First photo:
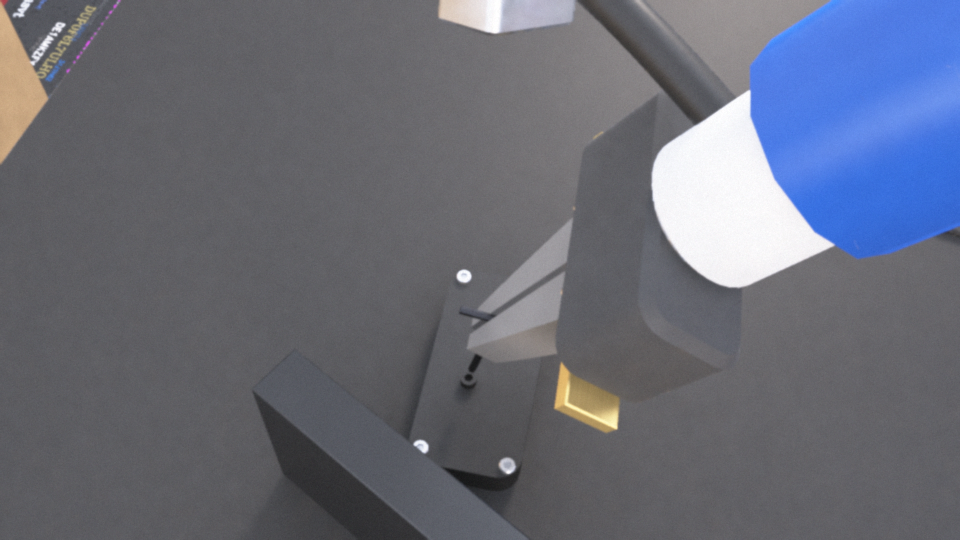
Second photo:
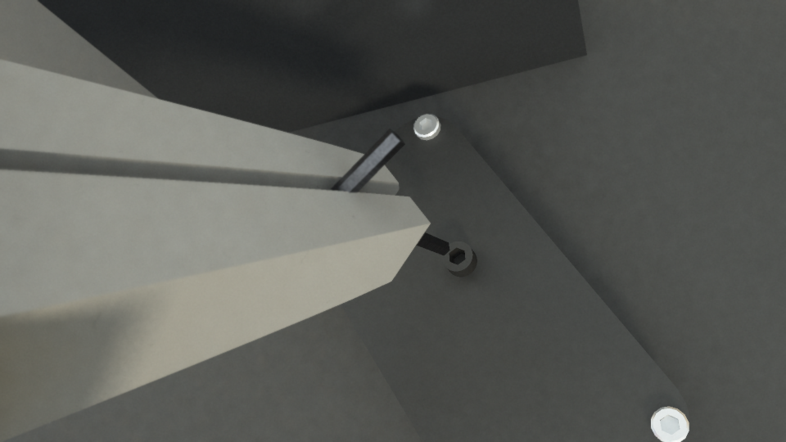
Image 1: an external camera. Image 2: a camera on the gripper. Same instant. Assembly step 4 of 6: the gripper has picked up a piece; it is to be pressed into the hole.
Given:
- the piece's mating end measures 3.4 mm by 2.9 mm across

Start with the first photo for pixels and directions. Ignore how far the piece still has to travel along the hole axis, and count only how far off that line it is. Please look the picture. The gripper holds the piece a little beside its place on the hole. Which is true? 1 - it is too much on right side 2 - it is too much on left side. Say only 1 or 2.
1
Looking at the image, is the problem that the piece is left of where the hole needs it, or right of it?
It's right of it.
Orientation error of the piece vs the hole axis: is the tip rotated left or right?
left
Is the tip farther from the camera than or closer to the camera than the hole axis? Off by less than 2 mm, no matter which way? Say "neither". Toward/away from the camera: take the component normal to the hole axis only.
neither
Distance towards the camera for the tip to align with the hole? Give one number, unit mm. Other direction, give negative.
-0.2
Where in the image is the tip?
[471, 369]
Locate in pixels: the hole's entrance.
[468, 377]
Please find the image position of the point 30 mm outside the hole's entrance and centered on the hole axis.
[470, 342]
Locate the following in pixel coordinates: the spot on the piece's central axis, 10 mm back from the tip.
[477, 358]
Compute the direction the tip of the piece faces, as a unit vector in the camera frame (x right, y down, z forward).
[-0.24, 0.54, 0.81]
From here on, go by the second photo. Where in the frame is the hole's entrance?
[457, 256]
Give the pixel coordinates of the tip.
[443, 248]
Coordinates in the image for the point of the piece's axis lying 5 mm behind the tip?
[433, 244]
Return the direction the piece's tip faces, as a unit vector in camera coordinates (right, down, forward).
[0.48, 0.21, 0.85]
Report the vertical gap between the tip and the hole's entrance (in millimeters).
7.5 mm
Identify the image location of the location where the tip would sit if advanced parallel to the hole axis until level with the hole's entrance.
[452, 259]
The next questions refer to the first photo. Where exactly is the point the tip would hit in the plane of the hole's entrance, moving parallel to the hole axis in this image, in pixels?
[471, 378]
